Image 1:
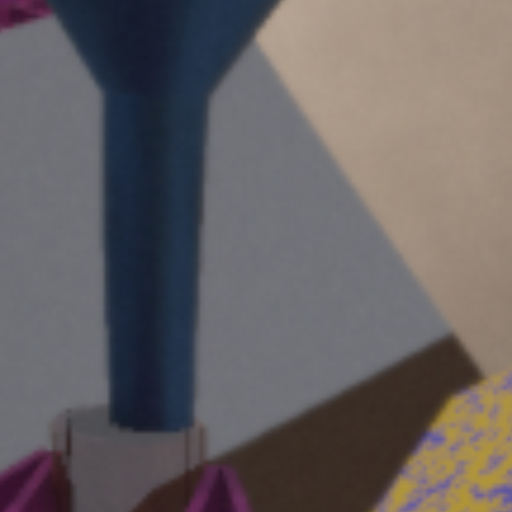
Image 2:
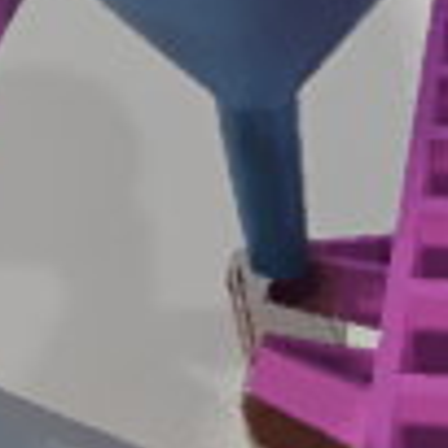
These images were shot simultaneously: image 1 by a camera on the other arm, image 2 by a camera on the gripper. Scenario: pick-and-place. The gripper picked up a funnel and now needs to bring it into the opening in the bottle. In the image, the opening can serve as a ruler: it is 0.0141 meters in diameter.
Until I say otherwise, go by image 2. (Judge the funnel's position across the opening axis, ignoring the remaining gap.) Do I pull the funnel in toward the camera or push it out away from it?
Pull it in toward the camera, 3 mm.
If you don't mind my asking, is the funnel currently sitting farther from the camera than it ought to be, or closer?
farther
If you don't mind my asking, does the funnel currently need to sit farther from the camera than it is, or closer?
closer
